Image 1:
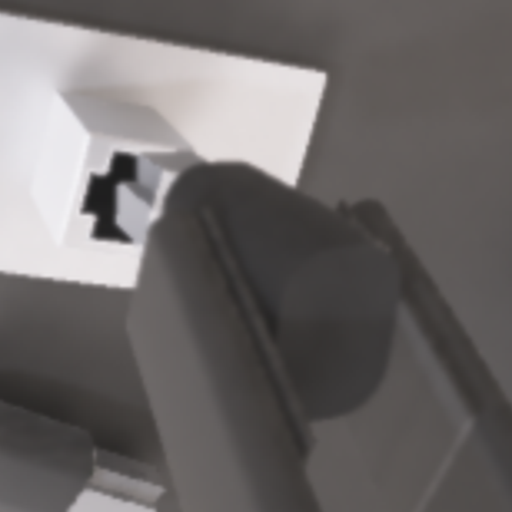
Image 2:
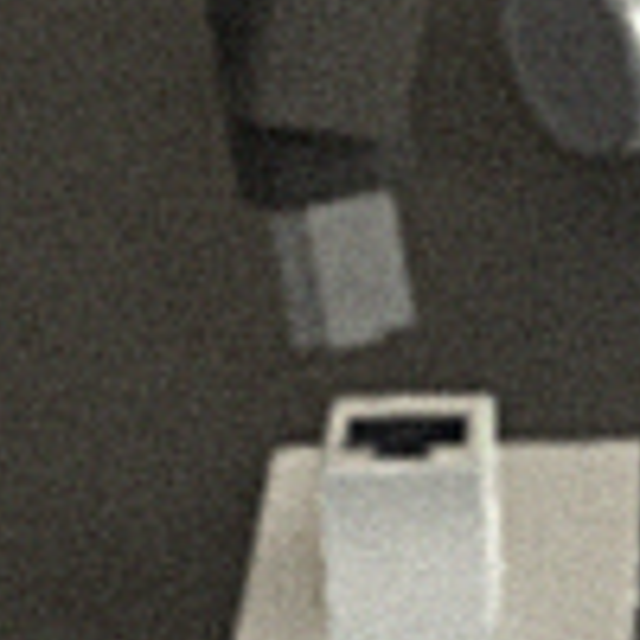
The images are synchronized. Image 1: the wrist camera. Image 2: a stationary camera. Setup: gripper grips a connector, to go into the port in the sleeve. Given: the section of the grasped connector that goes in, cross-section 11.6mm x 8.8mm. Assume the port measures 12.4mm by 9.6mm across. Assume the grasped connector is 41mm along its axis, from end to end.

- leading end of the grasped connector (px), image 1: (161, 199)
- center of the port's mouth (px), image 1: (127, 199)
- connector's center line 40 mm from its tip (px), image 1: (329, 330)
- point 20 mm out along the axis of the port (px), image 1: (174, 264)
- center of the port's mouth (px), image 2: (406, 431)
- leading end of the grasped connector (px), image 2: (351, 323)
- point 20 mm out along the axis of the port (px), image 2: (394, 243)
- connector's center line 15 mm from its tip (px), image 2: (326, 180)
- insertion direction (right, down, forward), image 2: [0.05, 0.95, 0.32]
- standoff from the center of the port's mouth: 11.8 mm
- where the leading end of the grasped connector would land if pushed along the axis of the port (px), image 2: (358, 434)
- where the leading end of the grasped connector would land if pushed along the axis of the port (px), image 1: (134, 165)
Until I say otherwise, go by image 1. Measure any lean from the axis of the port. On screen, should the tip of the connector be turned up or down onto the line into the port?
up
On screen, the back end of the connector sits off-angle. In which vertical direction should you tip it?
Down
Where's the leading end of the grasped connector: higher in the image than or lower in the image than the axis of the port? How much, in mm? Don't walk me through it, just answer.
higher, 4.6 mm
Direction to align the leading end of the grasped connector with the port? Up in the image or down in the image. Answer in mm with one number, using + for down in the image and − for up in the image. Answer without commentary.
4.6
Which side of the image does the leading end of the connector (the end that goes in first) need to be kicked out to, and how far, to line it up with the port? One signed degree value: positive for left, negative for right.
-3°
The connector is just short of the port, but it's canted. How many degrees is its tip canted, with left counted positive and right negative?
+3°
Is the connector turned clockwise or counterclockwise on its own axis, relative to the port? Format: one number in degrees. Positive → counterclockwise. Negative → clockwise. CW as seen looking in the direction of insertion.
10
